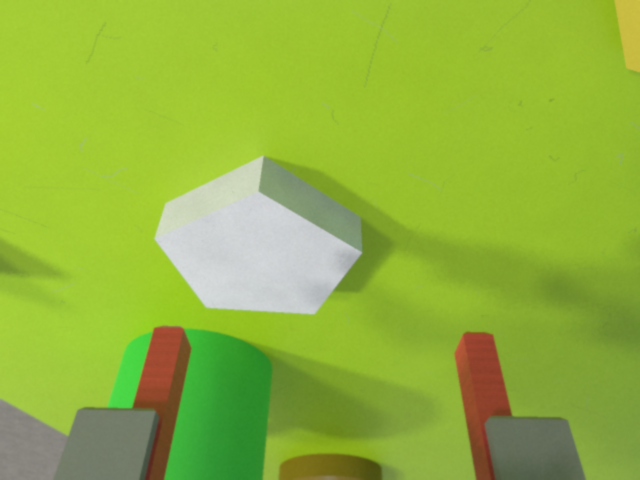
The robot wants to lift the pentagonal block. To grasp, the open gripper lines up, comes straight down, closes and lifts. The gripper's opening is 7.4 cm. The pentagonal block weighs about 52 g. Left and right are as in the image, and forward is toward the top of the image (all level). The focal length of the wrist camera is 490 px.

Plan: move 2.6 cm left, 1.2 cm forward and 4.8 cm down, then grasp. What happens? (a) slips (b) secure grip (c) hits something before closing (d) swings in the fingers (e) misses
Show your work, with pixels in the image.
Open fingertips: [128, 179] and [358, 183]
Their height above the table: 1.0 cm
Way in: clear.
The fingers overlap it by 0.7 cm from their tips.
They meet a corner or a slope.
That's too steep for friction to hold.
Answer: a
